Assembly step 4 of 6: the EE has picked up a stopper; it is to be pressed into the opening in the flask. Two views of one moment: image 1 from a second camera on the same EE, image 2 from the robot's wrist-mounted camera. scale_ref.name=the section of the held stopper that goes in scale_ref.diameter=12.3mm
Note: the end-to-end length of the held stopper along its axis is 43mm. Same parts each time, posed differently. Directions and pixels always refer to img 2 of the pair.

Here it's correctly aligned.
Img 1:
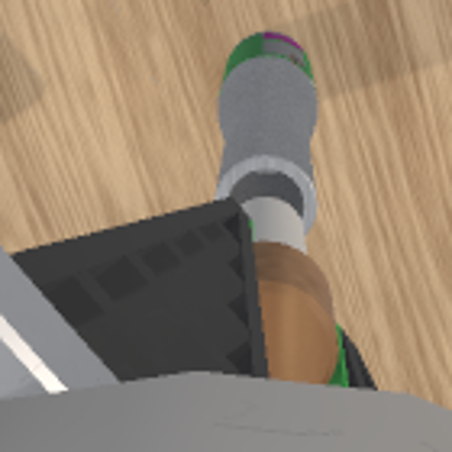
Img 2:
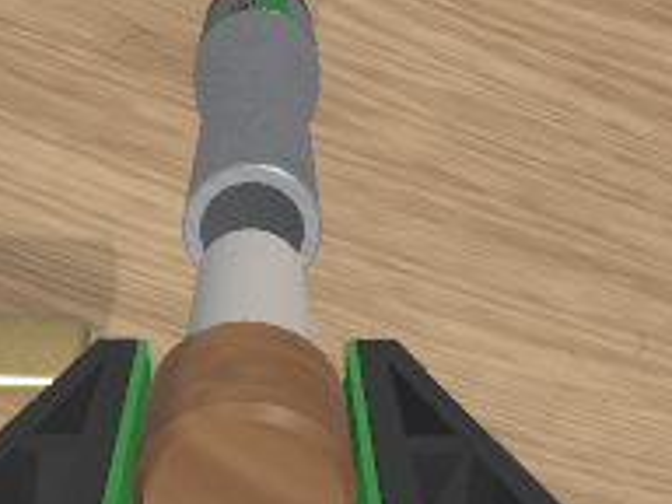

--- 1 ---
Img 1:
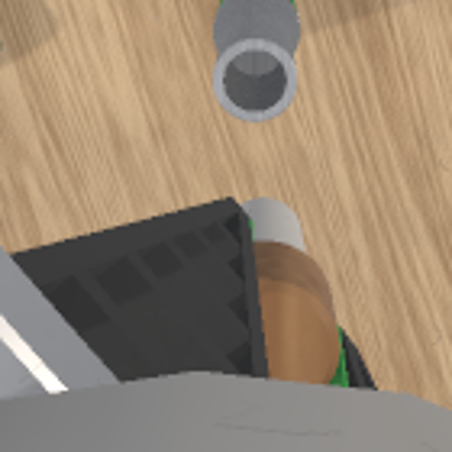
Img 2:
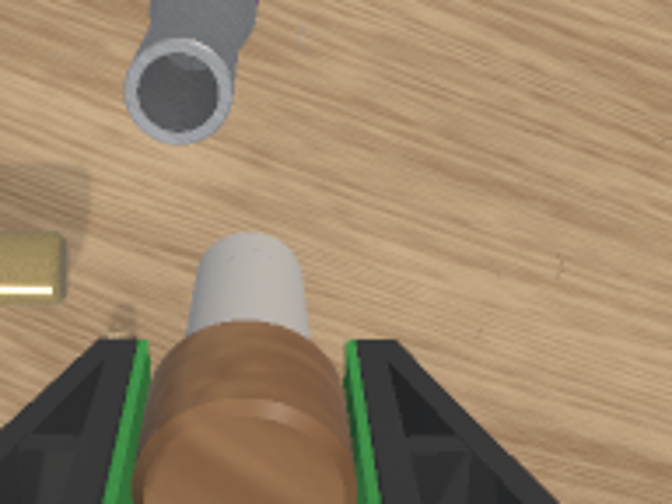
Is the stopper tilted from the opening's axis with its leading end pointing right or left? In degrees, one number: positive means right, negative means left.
-0.2
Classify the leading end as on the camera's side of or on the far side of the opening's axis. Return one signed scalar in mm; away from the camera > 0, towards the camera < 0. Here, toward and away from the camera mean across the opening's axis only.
5
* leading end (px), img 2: [249, 281]

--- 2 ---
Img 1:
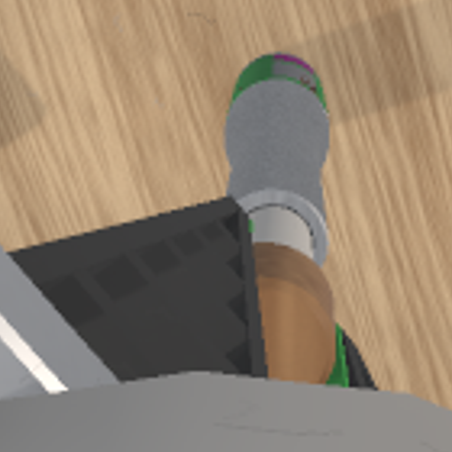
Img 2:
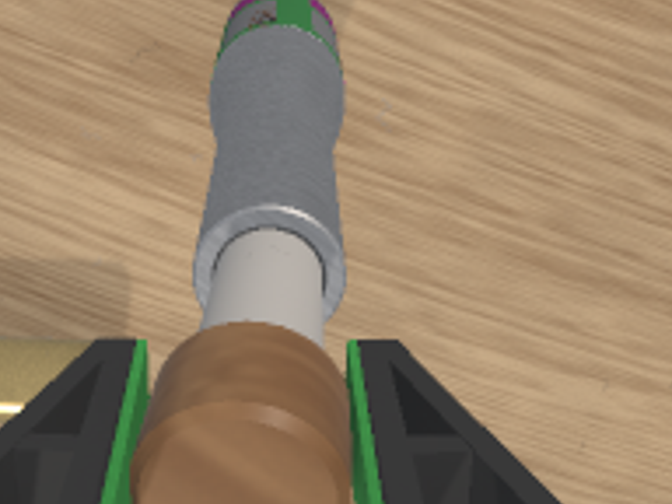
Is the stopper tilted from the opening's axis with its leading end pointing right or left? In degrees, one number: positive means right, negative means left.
2.1
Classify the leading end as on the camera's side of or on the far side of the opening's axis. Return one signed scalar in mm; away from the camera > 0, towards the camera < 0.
0
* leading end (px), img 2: [268, 278]

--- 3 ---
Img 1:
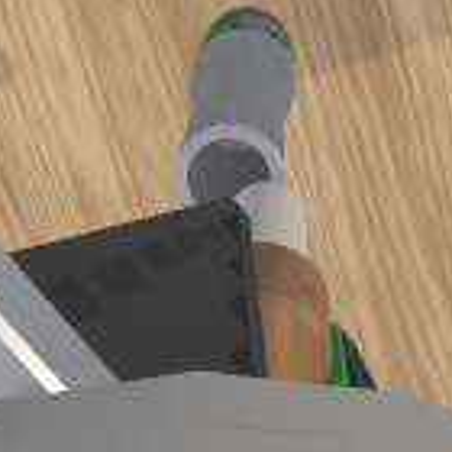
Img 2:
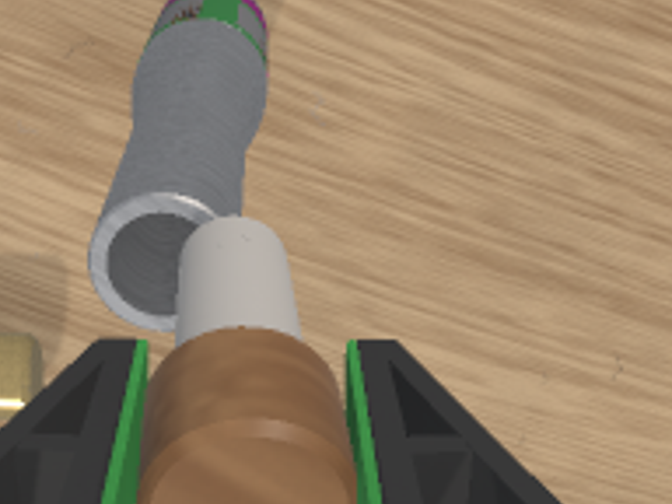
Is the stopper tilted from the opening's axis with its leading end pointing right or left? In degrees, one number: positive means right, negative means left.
-3.5
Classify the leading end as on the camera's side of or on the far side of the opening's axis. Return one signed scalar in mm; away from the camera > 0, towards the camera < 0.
-2
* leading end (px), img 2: [233, 264]

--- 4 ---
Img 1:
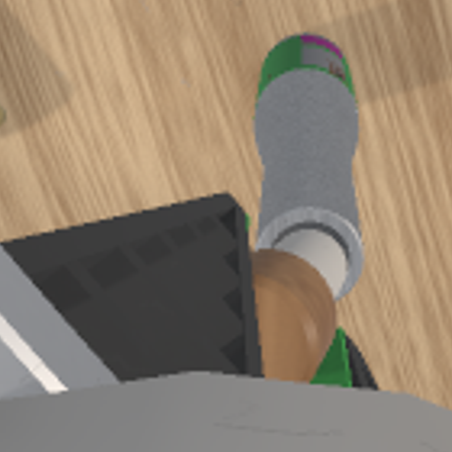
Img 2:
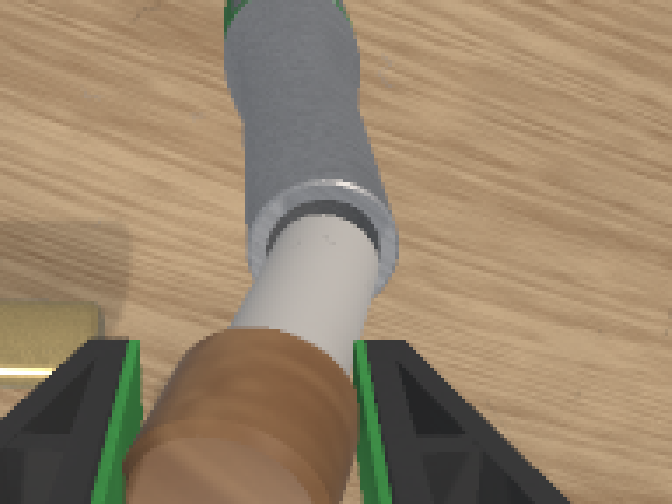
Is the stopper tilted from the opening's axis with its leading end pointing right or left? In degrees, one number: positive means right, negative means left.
14.8
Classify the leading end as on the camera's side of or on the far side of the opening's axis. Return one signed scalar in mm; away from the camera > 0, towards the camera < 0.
0
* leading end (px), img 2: [325, 262]
